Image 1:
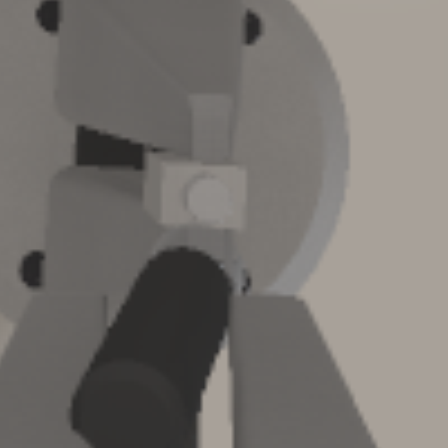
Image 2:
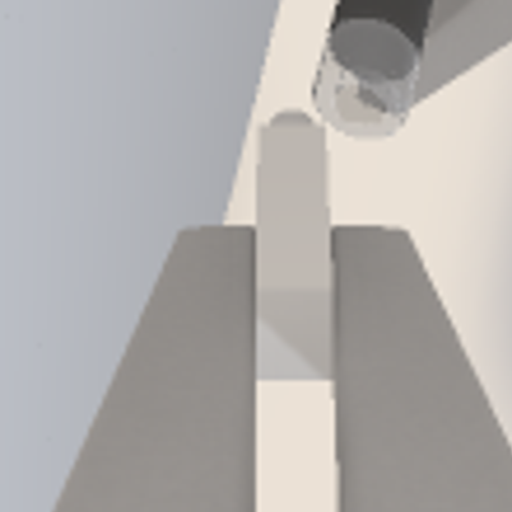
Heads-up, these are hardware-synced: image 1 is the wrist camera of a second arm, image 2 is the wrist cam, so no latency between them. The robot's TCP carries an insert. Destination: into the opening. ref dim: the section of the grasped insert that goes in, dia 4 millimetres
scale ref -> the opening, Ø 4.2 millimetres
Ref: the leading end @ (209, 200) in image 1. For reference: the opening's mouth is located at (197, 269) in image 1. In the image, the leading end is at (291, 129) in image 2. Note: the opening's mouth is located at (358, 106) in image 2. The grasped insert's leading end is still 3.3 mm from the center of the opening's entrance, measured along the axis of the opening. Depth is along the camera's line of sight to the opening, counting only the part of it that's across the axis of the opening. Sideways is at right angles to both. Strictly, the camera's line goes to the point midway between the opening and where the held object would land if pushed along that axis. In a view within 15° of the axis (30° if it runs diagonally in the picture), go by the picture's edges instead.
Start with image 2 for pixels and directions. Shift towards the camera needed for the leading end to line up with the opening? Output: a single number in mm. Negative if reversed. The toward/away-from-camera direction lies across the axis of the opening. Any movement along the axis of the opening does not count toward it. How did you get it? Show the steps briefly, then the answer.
Image 2: leading end at (291, 129), opening at (358, 106)
Image 1: leading end at (209, 200), opening at (197, 269)
Let g be the gap along the axis, d the offset away from image 2's camera, and s the offset to the right in image 2
s ≈ -4.8 mm
In image 2 it looks 3.3 mm out along the axis: 0.73 g + 0.69 d + 0.01 s = 3.3
In image 1 it looks -1.5 mm across the axis (right is positive): 0.83 d + 0.56 s = -1.5
Solving: g = 3.2 mm, d = 1.4 mm
Answer: 1.4
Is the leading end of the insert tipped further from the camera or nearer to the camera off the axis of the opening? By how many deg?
16 deg further
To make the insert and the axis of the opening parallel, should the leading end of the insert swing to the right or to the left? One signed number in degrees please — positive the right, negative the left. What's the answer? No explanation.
10
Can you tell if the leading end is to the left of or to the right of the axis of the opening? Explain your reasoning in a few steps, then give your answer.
Leading end at (291, 129), opening at (358, 106)
Gap along the axis ≈ 3.3 mm
Pushed straight in, it lands at (300, 100)
Its miss has a component of 57.6 px to the left
Scale that way ≈ 12.11 px/mm
Offset = 57.6 / 12.11 = 4.8 mm
Answer: Left
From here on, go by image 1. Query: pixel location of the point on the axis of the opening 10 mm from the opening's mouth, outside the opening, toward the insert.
(214, 233)
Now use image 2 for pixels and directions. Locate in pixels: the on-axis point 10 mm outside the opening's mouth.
(334, 199)
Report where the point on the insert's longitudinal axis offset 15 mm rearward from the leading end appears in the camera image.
(293, 242)
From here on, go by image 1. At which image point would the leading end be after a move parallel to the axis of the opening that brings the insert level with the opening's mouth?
(204, 211)
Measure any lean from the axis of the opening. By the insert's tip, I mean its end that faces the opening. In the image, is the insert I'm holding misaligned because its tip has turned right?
Yes
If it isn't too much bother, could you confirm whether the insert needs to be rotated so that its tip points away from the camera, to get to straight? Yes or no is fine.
Yes
